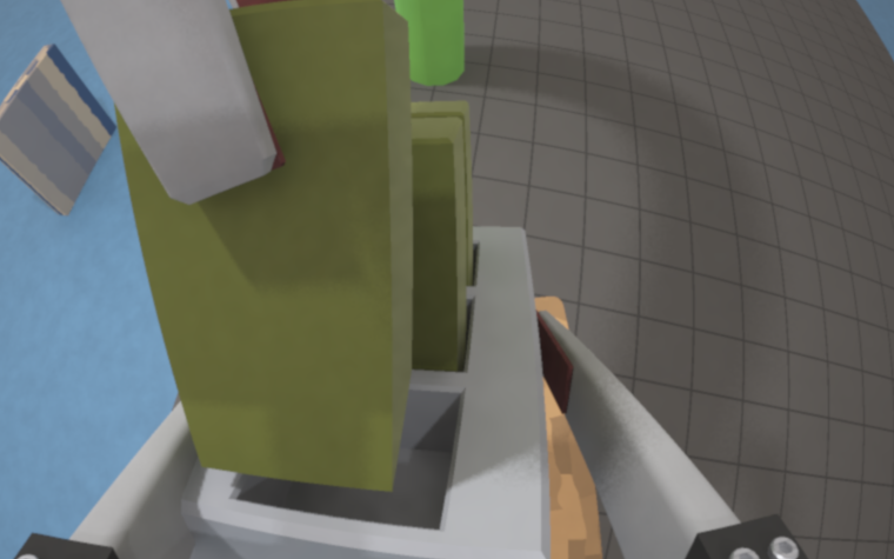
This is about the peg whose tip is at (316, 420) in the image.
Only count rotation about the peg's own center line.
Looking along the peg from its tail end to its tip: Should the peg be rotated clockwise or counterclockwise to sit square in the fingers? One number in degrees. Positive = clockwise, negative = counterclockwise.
4
